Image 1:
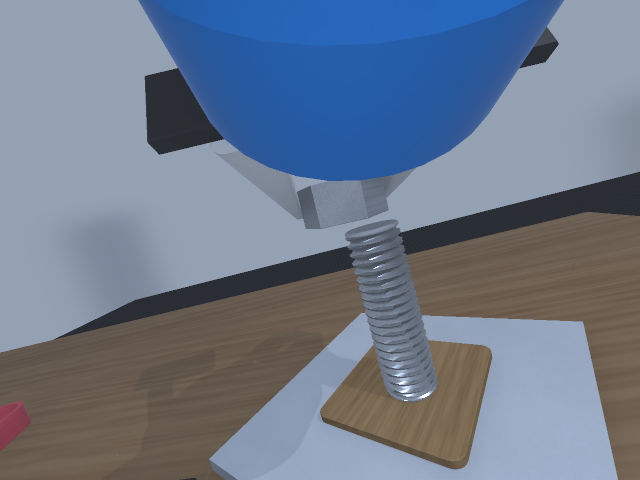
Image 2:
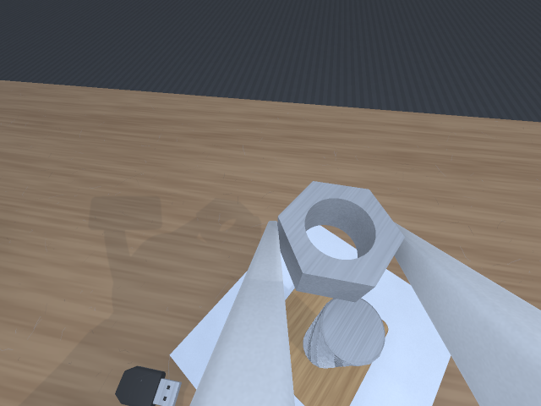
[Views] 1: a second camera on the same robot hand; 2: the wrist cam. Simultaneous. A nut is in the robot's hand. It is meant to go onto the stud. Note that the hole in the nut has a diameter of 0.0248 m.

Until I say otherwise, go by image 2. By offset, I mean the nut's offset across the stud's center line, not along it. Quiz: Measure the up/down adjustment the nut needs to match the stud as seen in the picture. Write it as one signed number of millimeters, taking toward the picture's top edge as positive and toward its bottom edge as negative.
-29 mm
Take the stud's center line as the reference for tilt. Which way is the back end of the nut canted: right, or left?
It's canted right.
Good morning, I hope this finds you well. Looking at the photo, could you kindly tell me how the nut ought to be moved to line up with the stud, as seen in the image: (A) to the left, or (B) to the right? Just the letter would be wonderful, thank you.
B
